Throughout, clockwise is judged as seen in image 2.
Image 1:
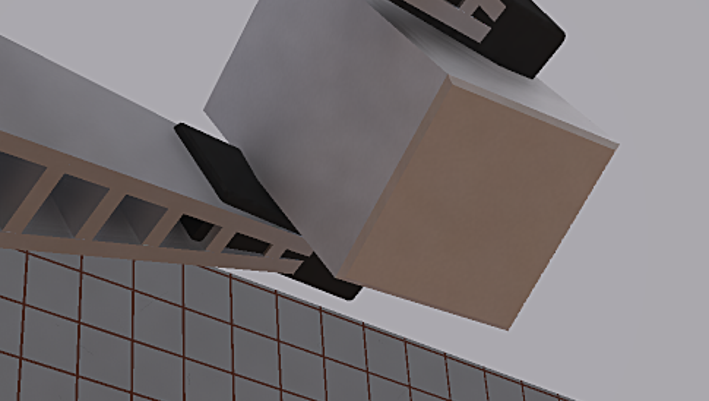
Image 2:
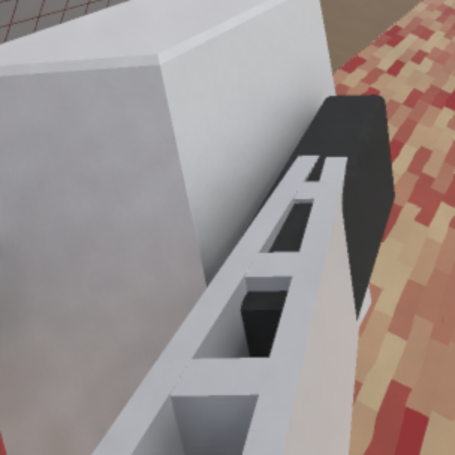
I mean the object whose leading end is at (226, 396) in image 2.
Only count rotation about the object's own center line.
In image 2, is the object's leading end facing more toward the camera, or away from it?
away

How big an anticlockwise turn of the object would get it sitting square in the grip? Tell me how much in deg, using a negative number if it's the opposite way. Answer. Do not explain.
+7.7

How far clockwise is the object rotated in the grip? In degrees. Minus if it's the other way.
+7.7
